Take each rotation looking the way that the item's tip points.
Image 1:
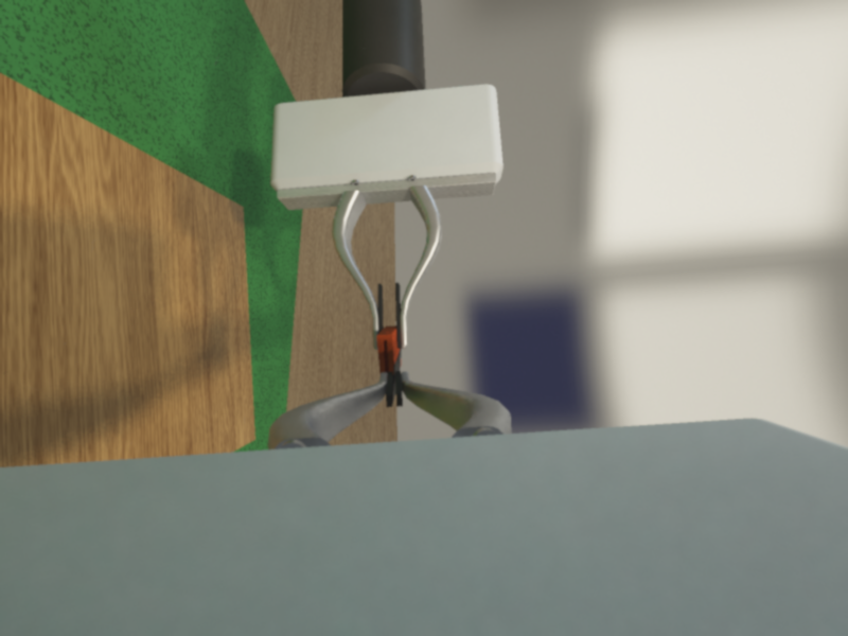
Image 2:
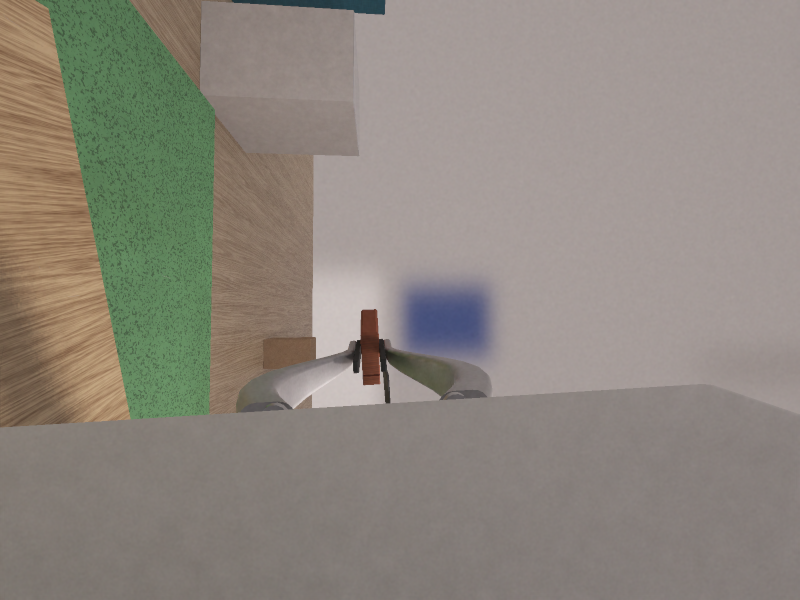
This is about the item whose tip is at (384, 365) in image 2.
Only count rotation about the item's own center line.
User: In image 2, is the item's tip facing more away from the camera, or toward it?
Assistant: Toward

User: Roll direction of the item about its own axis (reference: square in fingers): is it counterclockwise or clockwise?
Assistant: Clockwise
